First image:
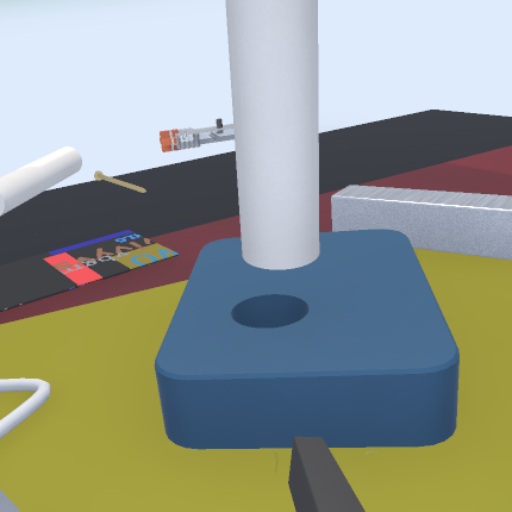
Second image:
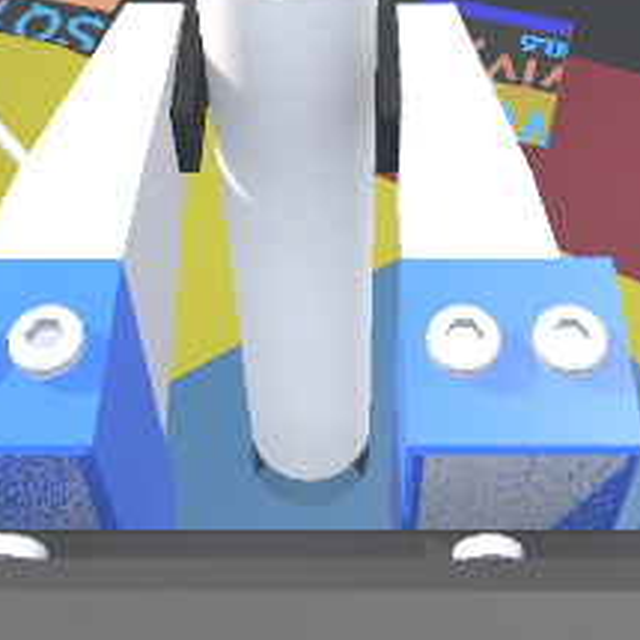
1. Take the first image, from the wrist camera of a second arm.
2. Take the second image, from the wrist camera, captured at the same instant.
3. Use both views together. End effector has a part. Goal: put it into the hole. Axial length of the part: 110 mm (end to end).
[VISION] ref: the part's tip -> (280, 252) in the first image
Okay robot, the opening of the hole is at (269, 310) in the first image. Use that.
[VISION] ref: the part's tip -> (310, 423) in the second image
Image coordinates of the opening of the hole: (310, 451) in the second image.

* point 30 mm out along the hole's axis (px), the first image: (261, 206)
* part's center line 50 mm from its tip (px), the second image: (301, 254)
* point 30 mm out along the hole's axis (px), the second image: (312, 356)
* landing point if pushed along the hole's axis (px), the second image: (309, 478)
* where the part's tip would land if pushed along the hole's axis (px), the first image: (285, 314)
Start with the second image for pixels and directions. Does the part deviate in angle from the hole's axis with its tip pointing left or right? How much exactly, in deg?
right, 2 degrees
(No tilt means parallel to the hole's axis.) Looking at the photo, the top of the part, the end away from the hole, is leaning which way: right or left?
left
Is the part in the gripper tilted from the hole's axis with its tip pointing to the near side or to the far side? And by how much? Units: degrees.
far side, 4 degrees
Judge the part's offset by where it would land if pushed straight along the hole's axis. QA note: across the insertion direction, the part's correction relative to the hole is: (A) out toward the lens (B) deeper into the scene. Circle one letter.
B
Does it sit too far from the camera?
No.
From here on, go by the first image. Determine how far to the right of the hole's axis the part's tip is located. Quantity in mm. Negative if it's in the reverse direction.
4.1
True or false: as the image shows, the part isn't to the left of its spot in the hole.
True
